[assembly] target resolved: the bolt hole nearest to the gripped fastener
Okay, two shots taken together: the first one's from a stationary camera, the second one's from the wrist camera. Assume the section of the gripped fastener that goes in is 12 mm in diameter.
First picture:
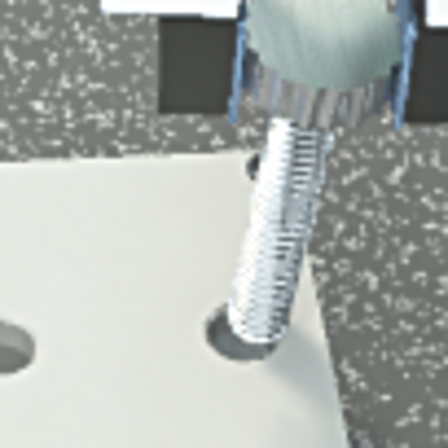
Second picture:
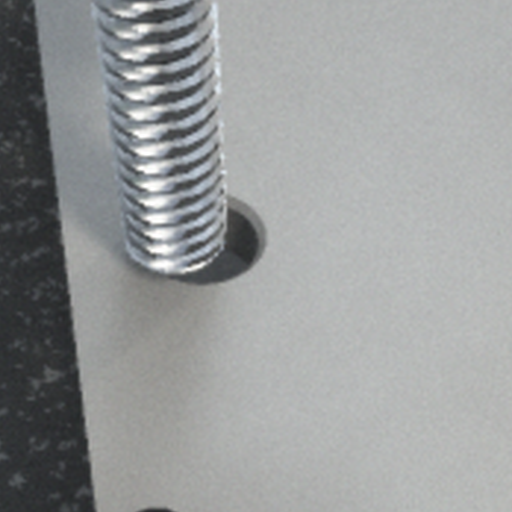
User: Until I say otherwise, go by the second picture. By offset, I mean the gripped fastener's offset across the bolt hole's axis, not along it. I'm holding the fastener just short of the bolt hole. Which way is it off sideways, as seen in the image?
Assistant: Left.

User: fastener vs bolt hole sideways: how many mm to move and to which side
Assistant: 3.0 mm, right

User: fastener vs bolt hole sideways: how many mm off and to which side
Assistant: 3.0 mm, left

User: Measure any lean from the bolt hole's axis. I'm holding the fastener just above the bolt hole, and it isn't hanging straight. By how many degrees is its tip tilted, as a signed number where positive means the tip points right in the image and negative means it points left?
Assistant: 3°

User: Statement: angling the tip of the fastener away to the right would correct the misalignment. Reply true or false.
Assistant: false

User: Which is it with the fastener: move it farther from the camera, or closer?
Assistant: Move it farther from the camera, 1.8 mm.

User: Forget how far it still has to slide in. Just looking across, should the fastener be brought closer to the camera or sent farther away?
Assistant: farther away
